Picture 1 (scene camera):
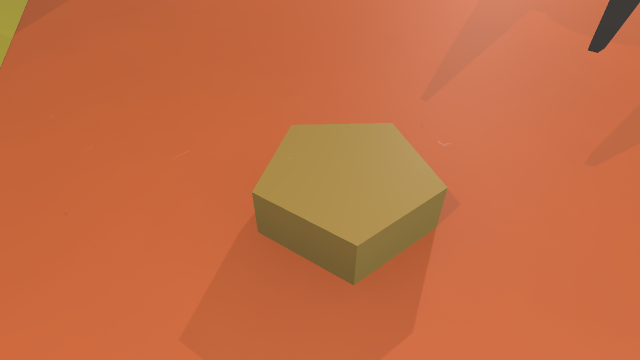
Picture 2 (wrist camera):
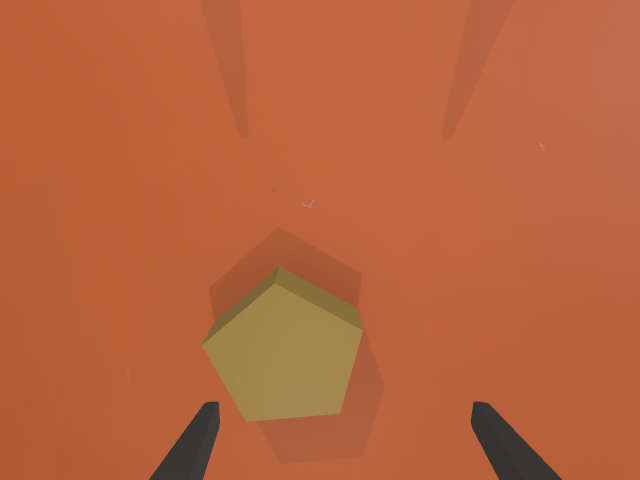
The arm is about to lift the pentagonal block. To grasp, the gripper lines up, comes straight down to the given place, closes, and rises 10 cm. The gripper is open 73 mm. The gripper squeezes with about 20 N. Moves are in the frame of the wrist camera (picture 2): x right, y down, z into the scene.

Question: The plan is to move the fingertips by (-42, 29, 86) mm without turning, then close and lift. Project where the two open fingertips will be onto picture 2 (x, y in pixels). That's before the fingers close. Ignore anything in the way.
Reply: (181, 392) and (323, 392)

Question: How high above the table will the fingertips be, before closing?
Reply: 7 mm

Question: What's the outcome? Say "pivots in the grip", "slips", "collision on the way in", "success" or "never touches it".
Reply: collision on the way in

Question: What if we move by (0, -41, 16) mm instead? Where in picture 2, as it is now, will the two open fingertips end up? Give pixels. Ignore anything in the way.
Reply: (232, 265) and (452, 266)

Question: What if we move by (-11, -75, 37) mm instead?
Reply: (215, 172) and (405, 174)
